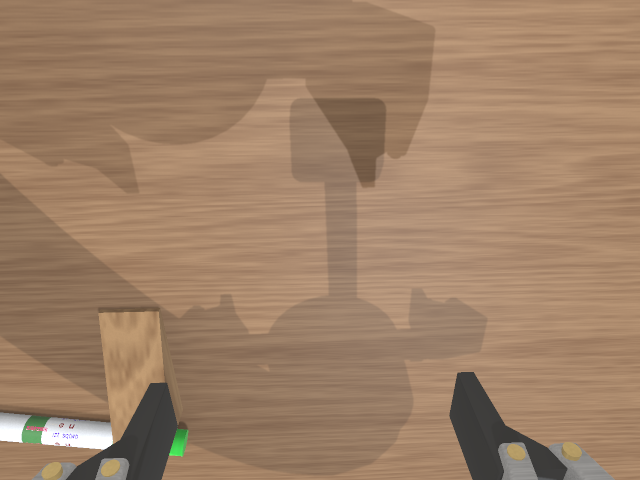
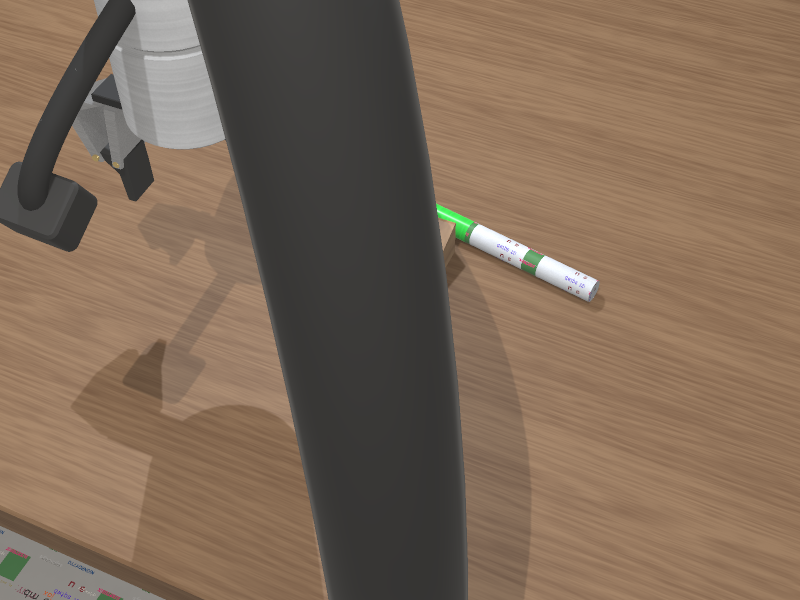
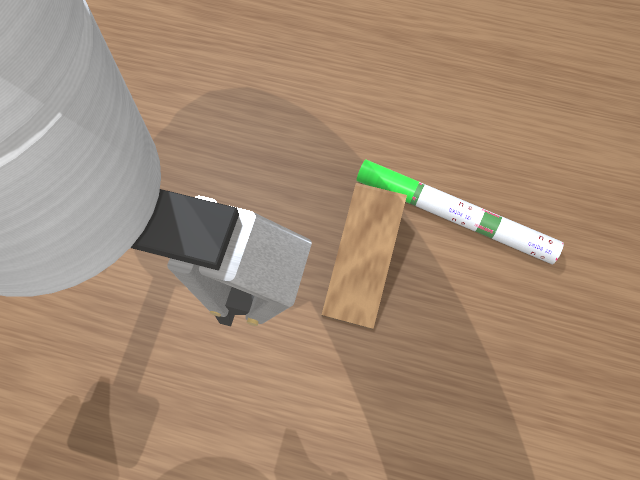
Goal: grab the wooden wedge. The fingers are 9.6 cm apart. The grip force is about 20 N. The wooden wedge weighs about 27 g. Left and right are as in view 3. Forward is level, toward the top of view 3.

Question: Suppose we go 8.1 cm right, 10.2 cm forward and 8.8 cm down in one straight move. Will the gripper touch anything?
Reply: Yes.
